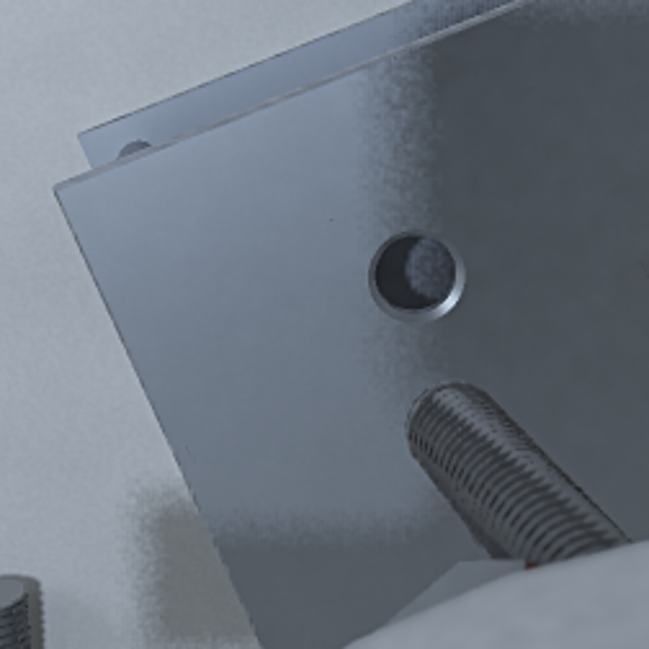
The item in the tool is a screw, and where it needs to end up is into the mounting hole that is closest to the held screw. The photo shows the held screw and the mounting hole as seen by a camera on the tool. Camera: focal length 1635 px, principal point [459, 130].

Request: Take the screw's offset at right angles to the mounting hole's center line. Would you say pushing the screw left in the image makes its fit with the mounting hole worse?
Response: Yes
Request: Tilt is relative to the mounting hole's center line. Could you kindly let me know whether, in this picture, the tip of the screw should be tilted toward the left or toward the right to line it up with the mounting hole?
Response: The tip should be tilted toward the right.
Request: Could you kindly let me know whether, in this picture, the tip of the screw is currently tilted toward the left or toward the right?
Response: The tip is tilted toward the left.
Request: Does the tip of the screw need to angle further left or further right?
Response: Further right
